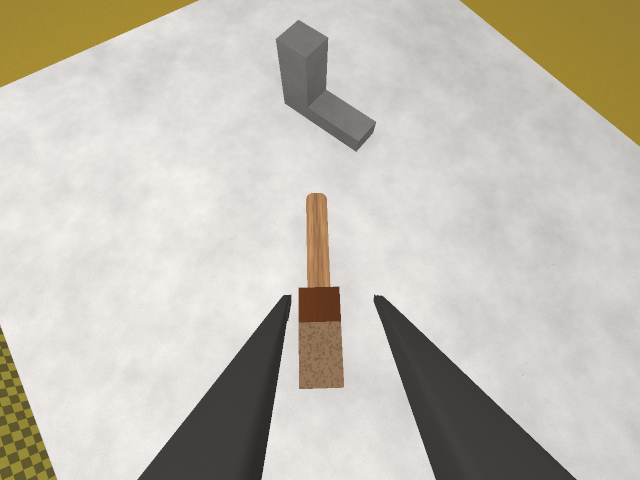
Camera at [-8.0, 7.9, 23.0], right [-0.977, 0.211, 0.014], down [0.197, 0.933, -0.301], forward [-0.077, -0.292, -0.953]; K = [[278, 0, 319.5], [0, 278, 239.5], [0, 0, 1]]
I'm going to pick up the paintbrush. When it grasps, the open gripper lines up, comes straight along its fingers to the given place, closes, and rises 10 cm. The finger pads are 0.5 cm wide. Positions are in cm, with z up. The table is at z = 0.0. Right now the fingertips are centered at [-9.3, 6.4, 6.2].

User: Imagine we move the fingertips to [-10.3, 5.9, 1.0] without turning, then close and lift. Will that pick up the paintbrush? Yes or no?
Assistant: No

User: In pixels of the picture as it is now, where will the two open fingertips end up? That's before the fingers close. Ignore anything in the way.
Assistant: [308, 294] and [371, 295]

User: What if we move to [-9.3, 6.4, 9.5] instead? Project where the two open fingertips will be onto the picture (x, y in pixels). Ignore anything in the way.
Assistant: [285, 290] and [387, 291]

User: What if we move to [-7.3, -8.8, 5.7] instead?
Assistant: [229, 106] and [293, 107]

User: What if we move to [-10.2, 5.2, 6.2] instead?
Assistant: [301, 273] and [381, 274]

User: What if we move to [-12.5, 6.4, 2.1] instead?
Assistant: [337, 294] and [402, 294]

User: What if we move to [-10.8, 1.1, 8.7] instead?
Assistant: [296, 194] and [382, 195]

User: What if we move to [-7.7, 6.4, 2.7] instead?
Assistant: [272, 306] and [341, 306]

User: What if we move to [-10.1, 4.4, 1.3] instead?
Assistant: [301, 276] and [364, 276]

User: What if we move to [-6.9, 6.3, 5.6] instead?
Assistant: [253, 304] and [333, 304]
